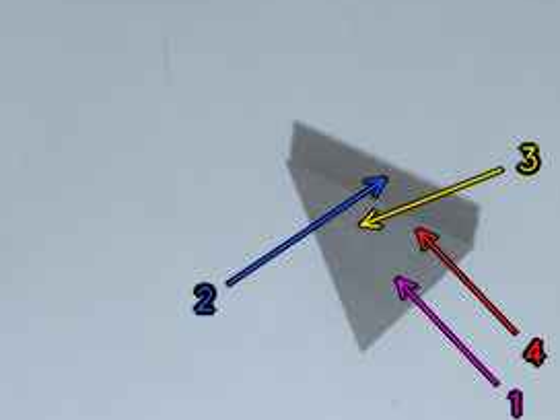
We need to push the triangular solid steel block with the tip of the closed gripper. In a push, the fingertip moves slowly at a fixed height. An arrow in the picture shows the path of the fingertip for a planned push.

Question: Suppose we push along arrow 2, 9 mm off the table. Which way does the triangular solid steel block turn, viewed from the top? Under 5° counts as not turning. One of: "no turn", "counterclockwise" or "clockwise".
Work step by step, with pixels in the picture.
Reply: The push goes from (228, 283) to (384, 179).
In the picture, it goes mostly right.
The center of mass is at (374, 253).
The push's line passes above the center of mass.
Pushing right, above the center of mass, turns it clockwise.
Answer: clockwise
